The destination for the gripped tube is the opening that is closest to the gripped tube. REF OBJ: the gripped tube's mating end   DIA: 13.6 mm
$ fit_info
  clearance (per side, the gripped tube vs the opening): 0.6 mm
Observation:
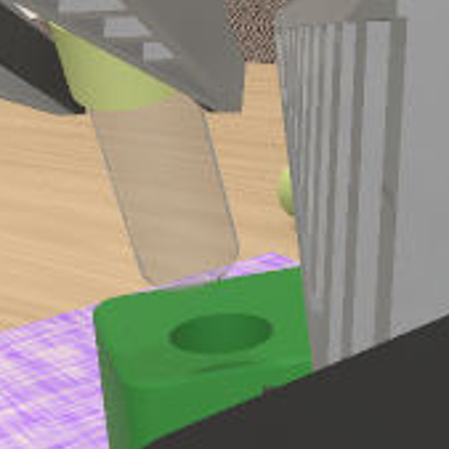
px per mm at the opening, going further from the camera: 2.7
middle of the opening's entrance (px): [221, 332]
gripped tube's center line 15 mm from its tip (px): [163, 169]
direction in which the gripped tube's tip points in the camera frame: [0.25, 0.82, 0.52]
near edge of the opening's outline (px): [223, 353]
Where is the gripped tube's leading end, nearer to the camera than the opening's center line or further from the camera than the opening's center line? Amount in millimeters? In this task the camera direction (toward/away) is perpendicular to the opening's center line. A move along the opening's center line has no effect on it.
8.1 mm nearer
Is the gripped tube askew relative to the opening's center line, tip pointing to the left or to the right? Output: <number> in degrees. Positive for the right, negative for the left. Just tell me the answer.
8
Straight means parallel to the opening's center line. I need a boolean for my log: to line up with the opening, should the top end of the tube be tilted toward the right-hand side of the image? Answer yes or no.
yes
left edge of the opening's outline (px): [169, 337]
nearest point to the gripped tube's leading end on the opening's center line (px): [211, 239]
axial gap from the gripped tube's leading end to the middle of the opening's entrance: 13.8 mm
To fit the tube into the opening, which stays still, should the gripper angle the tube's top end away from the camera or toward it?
Angle the top end 19 degrees away from the camera.
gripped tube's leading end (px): [190, 260]
